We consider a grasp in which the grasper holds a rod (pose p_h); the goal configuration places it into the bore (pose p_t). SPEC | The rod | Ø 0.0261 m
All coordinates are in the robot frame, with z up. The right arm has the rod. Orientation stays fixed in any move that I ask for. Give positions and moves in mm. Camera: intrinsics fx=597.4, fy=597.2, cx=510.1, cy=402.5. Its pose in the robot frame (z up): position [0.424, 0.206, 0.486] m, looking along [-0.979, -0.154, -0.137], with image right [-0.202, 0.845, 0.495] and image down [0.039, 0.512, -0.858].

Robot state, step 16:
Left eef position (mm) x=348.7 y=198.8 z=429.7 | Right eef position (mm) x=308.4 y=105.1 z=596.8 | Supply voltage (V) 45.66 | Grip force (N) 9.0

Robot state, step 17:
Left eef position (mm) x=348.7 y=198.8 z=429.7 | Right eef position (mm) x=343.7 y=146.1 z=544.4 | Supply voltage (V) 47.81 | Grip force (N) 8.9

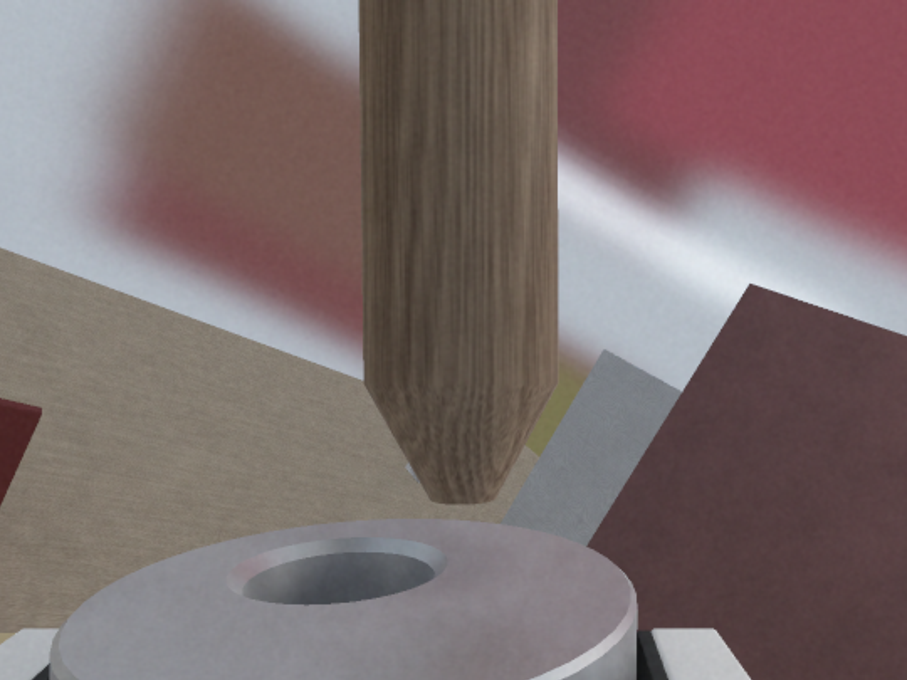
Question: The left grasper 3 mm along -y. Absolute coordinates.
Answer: x=348.7 y=195.8 z=429.7

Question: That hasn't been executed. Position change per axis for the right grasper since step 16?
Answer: x=35.3 y=41.0 z=-52.4

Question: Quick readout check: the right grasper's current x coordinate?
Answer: 343.7
